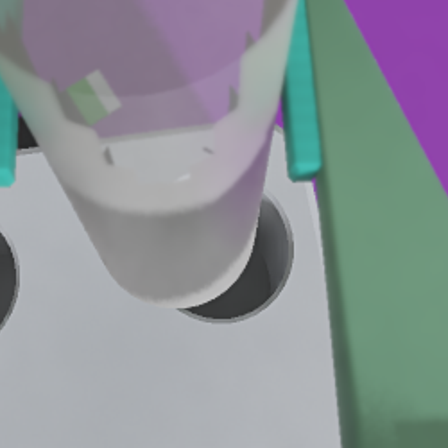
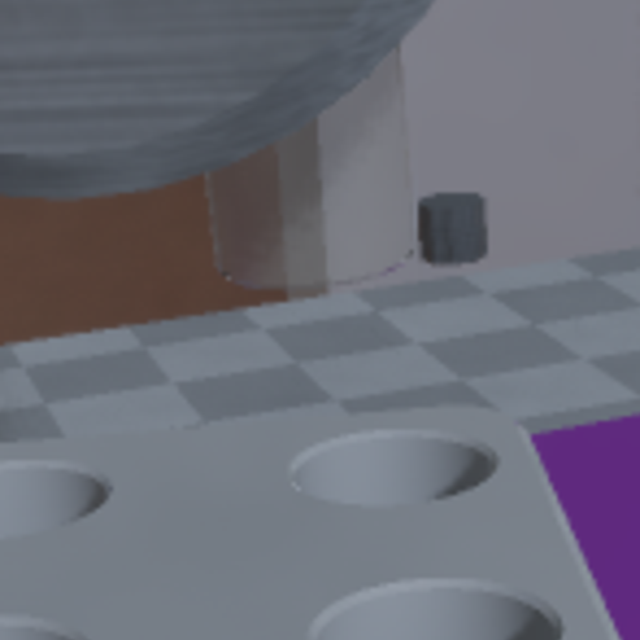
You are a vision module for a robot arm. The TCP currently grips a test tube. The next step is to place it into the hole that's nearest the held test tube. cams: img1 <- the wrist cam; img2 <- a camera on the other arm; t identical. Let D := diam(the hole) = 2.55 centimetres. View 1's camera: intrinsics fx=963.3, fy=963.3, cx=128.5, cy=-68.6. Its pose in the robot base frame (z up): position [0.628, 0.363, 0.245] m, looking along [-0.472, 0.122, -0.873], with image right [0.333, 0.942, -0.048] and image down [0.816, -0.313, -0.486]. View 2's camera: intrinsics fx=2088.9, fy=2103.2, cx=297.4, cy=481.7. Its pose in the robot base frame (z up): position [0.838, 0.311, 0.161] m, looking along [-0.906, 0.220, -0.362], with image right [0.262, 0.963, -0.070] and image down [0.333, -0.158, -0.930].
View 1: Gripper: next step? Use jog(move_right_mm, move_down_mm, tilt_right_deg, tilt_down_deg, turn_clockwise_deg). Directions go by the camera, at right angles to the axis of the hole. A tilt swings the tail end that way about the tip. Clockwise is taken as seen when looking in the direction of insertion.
jog(7.7, -2.6, 2, 0, 0)
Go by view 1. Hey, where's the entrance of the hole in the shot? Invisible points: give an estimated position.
[218, 243]
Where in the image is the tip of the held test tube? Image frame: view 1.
[174, 224]
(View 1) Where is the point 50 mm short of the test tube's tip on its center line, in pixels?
[158, 124]
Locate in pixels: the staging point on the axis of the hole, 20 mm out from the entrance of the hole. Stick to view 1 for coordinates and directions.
[222, 218]
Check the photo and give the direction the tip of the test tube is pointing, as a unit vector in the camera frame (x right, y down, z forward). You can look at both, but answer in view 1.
[0.08, 0.48, 0.87]
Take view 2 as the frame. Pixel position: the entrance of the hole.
[392, 465]
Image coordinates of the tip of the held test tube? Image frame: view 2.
[317, 263]
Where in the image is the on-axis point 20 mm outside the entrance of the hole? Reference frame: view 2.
[383, 315]
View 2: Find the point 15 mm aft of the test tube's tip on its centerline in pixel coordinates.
[305, 142]
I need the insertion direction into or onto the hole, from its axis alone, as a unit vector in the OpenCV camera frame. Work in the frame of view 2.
[0.07, 0.93, 0.36]
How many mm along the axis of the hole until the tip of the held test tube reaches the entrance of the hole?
27.7 mm
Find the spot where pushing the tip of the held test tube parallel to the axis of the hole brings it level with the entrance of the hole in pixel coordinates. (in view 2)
[331, 475]
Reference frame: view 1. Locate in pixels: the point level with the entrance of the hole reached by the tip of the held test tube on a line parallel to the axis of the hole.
[175, 258]
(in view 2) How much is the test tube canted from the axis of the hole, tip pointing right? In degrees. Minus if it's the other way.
+2
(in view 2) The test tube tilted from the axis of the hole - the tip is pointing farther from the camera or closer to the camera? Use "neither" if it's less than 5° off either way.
neither
